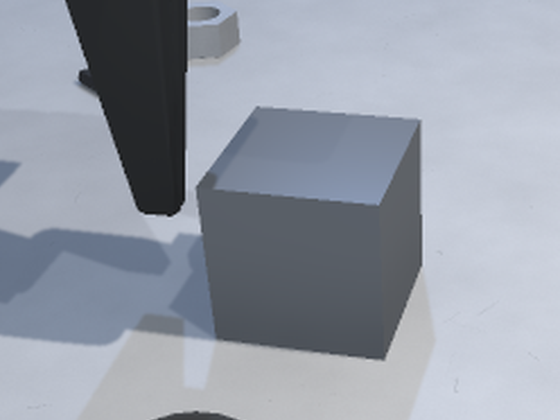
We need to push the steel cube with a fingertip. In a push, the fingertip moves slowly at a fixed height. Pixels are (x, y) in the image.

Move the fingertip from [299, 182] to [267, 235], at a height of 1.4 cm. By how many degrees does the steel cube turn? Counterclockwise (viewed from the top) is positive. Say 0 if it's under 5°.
17
